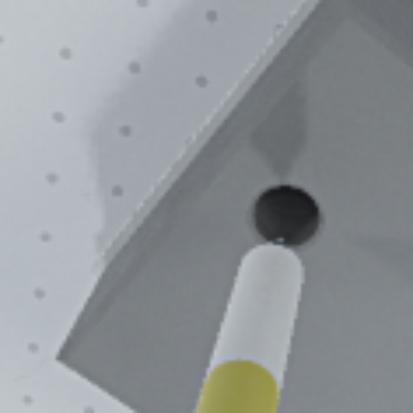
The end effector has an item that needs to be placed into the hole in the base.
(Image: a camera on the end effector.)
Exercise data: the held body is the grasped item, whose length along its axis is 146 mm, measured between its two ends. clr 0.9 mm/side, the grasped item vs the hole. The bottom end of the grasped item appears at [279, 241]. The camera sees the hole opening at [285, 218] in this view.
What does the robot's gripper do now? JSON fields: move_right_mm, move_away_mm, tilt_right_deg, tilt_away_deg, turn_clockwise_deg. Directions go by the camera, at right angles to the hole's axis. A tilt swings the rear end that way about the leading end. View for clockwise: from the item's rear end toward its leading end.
{"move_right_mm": 0.1, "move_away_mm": 0.3, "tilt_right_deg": 0, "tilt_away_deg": 0, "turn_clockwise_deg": 0}
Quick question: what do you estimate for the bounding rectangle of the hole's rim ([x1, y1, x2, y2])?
[252, 187, 319, 249]
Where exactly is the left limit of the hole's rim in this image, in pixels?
[252, 210]
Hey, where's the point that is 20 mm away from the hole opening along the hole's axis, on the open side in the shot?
[273, 269]
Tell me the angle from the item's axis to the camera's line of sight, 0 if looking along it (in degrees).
25°
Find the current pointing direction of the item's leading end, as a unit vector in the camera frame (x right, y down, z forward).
[0.00, -0.39, 0.92]
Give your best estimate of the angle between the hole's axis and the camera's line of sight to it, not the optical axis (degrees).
24°
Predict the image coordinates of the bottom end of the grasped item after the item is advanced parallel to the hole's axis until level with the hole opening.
[285, 217]
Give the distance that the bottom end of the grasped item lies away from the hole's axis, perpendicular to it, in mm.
0 mm
